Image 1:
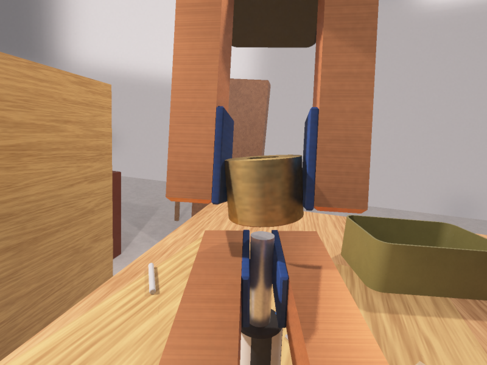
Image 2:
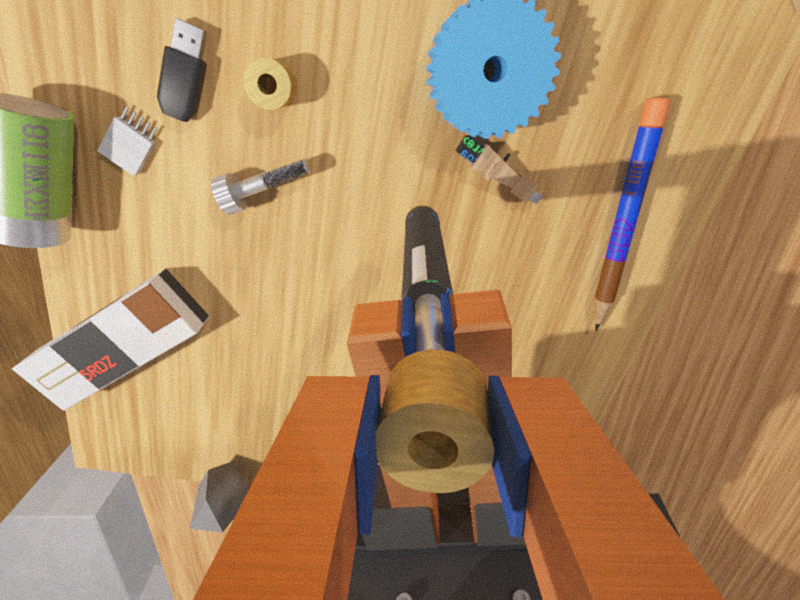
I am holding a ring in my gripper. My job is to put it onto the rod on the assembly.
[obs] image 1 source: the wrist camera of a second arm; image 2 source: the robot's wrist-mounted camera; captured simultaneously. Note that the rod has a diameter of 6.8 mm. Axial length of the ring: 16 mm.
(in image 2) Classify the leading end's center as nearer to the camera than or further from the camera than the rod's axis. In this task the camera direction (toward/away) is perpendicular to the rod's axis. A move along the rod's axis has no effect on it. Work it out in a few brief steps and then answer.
Image 2: leading end at (436, 391), rod at (431, 362)
Image 1: leading end at (265, 215), rod at (262, 235)
Let g be the gap along the axis, d the offset away from image 2's camera, and s the offset to the right in image 2
s ≈ 0.5 mm
In image 2 it looks 5.7 mm out along the axis: 0.57 g + 0.82 d = 5.7
In image 1 it looks 5.2 mm out along the axis: 0.94 g - 0.35 d + 0.01 s = 5.2
Solving: g = 6.4 mm, d = 2.5 mm
Final answer: Further
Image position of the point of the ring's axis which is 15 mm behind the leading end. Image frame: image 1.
(262, 160)
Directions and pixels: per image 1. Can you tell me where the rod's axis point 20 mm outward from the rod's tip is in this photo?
(265, 165)
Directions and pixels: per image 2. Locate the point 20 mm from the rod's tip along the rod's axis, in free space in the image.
(436, 430)
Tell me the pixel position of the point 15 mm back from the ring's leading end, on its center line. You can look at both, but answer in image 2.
(432, 447)
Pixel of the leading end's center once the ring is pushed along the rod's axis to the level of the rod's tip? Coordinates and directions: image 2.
(435, 372)
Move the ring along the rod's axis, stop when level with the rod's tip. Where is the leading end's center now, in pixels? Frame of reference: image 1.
(264, 238)
